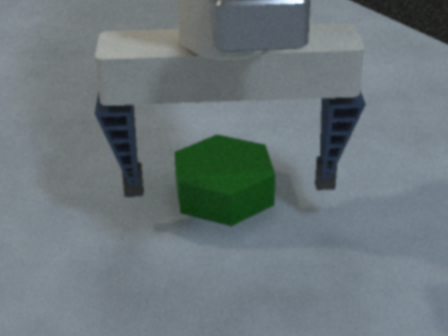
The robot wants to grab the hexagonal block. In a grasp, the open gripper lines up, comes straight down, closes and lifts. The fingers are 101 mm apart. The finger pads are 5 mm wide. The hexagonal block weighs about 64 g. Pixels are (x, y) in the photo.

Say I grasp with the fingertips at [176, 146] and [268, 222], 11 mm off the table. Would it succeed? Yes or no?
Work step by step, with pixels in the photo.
Way in: clear.
The fingers overlap it by 13 mm from their tips.
Width at the pads: 59 mm
Once gripped, the pads press on it head-on.
Weight: about 64 g
Center of mass: [223, 178], 3 mm horizontally from the middle of where it's gripped
The pads can hold that.
Answer: Yes
